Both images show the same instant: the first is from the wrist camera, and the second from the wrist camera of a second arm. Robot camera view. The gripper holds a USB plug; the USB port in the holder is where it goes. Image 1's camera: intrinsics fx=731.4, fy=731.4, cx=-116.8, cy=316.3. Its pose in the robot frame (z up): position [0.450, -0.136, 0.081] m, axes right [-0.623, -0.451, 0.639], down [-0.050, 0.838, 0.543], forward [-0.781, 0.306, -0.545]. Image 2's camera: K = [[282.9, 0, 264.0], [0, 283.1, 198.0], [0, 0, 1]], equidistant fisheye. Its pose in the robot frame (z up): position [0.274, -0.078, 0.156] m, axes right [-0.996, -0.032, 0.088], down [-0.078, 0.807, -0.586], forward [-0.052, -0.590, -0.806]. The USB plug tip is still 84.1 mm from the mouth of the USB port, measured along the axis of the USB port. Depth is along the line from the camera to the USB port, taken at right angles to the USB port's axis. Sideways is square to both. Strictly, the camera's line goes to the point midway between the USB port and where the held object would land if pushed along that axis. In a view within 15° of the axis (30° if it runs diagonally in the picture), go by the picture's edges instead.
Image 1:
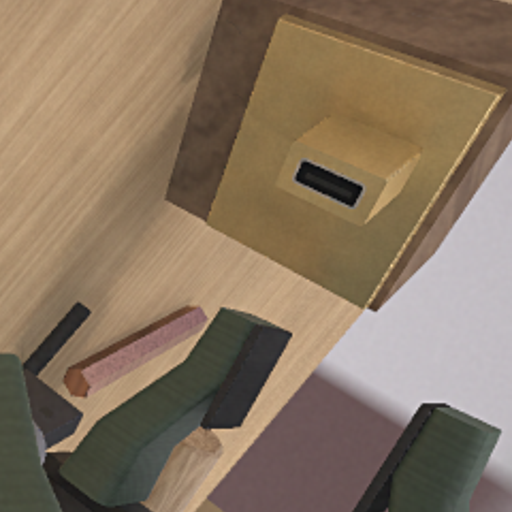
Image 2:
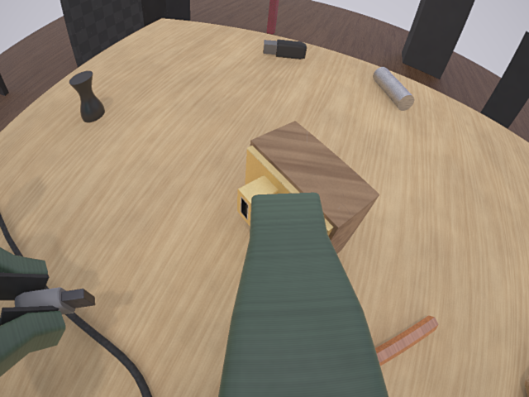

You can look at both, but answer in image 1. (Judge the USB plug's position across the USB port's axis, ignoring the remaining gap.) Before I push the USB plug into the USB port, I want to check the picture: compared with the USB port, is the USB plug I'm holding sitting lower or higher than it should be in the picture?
higher
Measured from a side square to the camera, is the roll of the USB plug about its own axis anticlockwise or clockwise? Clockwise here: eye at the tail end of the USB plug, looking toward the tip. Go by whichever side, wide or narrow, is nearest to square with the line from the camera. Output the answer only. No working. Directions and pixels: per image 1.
Anticlockwise
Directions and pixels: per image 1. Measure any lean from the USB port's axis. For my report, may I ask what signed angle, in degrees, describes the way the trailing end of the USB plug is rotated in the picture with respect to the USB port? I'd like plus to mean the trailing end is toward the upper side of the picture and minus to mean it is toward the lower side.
+7°
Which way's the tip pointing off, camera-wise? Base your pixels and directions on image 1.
Away from the camera.
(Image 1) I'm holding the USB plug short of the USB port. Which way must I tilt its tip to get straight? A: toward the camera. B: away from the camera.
A
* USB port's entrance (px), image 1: (327, 183)
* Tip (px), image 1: (50, 400)
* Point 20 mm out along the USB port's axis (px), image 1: (274, 226)
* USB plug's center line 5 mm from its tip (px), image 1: (31, 410)
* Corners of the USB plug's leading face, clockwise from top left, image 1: (26, 367), (85, 413), (74, 434), (17, 388)
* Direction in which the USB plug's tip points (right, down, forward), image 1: [0.74, -0.24, 0.63]
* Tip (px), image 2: (89, 297)
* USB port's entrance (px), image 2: (244, 208)
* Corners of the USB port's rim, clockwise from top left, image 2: (241, 197), (248, 204), (247, 219), (240, 212)
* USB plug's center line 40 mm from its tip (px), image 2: (22, 306)
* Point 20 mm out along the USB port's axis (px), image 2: (209, 228)
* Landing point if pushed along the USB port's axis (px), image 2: (243, 208)
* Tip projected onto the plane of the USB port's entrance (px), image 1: (325, 178)
